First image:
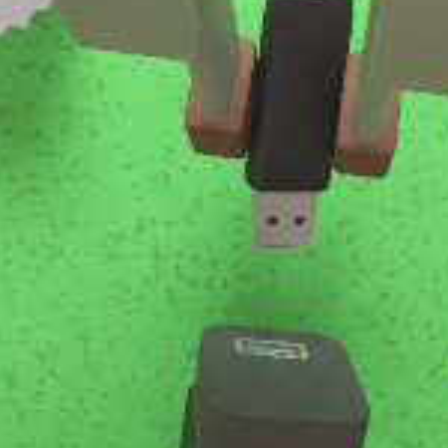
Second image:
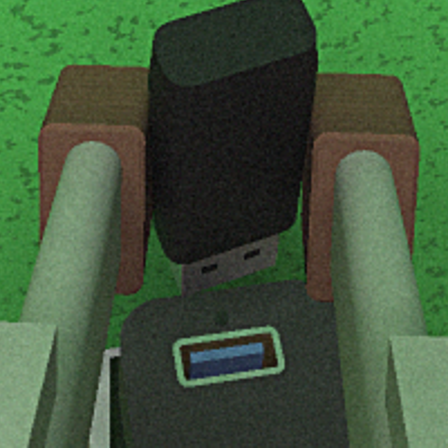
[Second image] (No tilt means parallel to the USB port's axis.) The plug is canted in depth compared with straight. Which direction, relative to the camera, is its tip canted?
Away from the camera
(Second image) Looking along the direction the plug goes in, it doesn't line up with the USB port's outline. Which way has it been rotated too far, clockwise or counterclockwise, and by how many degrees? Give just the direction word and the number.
counterclockwise 10
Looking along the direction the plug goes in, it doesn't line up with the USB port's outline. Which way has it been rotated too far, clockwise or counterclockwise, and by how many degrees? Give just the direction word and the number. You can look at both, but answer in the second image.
counterclockwise 10
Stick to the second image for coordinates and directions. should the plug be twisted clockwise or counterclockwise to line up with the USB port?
clockwise
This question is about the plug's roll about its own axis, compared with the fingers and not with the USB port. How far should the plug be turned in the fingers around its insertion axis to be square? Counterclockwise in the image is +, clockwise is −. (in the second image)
-22°
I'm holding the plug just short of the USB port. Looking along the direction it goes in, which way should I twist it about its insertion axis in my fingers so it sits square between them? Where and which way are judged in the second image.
Clockwise
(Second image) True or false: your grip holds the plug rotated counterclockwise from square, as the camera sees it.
True
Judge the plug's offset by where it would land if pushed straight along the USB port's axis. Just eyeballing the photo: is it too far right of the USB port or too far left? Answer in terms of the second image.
It's too far left.
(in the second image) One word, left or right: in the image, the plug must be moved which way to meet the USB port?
right
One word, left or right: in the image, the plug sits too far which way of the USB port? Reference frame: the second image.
left
